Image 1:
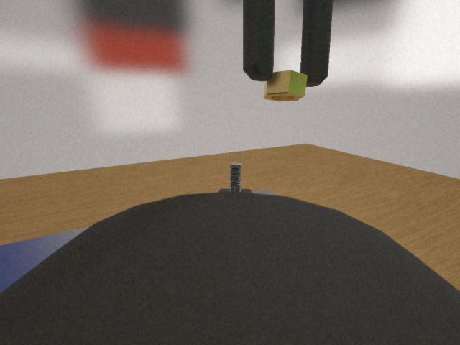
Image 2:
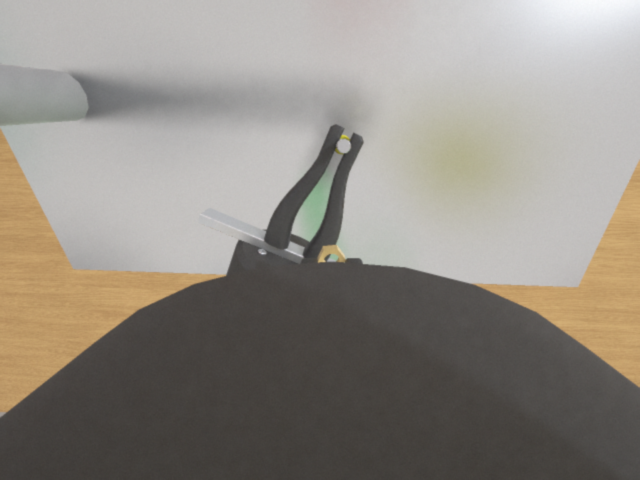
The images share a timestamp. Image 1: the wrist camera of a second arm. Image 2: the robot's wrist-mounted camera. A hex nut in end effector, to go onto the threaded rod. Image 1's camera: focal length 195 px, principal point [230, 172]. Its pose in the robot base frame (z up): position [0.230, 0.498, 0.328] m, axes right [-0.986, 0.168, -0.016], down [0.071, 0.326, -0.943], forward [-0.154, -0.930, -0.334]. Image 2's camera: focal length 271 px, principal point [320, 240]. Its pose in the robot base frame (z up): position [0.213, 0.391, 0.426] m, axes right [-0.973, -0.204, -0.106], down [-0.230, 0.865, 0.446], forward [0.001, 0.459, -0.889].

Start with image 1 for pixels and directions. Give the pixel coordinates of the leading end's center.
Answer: [282, 97]

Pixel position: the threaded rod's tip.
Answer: [235, 163]

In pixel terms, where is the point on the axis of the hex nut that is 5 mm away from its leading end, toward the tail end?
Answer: [285, 77]

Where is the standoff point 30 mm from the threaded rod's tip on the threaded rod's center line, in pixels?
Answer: [237, 99]

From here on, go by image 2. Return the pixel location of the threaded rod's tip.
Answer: [344, 146]

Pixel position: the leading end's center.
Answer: [330, 256]

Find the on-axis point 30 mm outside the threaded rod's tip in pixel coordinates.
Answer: [348, 149]

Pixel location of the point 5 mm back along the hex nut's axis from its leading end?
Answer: [331, 261]

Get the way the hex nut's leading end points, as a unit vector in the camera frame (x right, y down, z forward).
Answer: [-0.03, -0.34, 0.94]

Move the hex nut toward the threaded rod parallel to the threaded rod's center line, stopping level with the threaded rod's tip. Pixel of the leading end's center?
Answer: [330, 235]

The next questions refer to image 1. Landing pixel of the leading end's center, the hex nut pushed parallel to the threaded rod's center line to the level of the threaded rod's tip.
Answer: [276, 188]

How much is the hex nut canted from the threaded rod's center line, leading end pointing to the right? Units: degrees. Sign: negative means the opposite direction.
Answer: -3

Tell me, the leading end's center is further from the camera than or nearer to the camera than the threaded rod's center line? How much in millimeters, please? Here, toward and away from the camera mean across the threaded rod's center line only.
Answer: 39.1 mm nearer

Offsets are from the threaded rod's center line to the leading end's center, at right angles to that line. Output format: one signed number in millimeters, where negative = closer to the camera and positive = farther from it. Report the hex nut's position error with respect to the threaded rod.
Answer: -39.1

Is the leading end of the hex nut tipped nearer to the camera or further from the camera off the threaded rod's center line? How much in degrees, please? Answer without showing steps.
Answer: 3 degrees nearer
